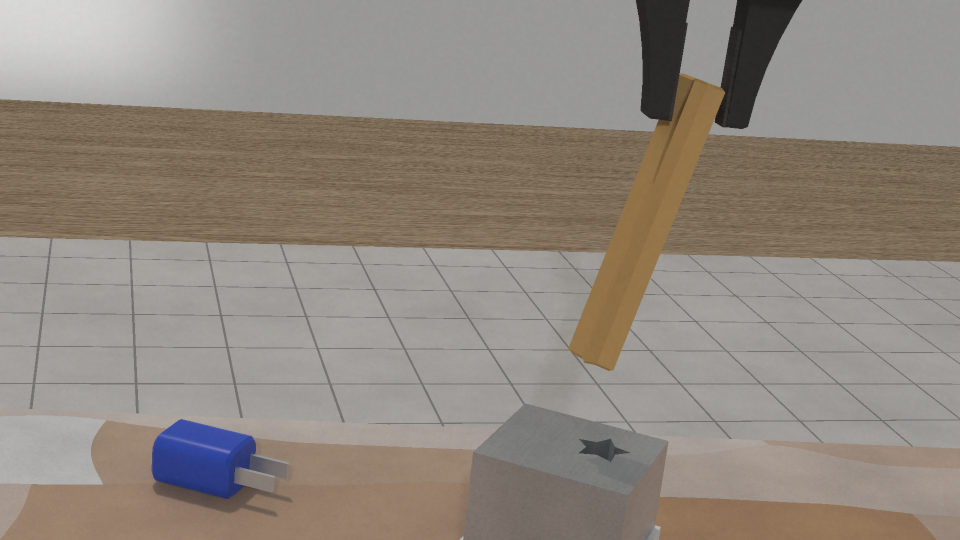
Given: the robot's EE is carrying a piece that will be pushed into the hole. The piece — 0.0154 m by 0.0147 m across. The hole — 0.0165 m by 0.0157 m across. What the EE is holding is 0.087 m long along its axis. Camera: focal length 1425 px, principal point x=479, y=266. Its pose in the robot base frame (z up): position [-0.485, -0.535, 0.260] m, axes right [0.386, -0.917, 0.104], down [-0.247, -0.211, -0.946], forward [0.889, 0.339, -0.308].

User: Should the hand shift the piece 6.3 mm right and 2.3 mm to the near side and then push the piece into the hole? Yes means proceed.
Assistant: No. Swing the piece's top 13 deg left and 9 deg to the near side, pivoting on its tip. Roll it 29 deg clockwise, as seen from its top. Then make that move, and slide it straight in.
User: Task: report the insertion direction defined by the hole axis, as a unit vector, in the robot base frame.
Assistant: [0.00, 0.00, -1.00]
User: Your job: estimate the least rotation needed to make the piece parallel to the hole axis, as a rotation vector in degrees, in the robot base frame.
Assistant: [-11, -12, 0]
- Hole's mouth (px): x=601, y=449
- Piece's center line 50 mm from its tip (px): x=655, y=203
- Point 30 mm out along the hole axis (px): x=615, y=355
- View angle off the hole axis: 65 deg
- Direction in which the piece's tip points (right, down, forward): [-0.35, 0.92, 0.17]
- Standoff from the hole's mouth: 26.3 mm
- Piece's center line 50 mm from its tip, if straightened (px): x=615, y=198
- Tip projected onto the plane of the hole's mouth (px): x=581, y=442
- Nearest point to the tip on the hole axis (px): x=613, y=367
